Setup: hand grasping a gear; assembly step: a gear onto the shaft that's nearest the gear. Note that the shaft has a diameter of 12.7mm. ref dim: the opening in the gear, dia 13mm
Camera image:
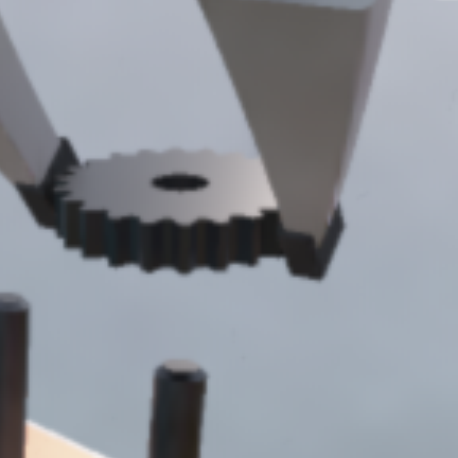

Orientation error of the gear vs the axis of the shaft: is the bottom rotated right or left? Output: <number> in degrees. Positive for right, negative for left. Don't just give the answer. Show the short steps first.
Bottom at (179, 229)
10 mm back along its center line: (180, 185)
If it were straight, that would be at (183, 184)
The difference has a component of 3.0 px left
At about 4.56 px/mm, that's 3.0 / 4.56 = 0.7 mm
Its tail end leans asin(0.7 / 10) = 4° that way, so its bottom points right
Answer: 4

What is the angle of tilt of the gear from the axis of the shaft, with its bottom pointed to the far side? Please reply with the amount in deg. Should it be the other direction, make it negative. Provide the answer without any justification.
6

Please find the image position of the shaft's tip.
(181, 365)

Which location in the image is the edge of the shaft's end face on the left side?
(162, 363)

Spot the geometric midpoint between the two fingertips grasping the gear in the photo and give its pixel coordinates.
(185, 225)

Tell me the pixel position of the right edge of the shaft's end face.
(199, 366)

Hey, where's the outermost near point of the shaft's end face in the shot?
(181, 371)

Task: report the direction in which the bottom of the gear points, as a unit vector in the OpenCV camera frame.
[0.00, 0.86, 0.51]

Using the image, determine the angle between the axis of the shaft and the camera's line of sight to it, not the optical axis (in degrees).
71°

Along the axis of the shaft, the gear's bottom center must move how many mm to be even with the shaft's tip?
32.0 mm

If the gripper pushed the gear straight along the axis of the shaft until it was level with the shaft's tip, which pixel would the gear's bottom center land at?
(168, 365)
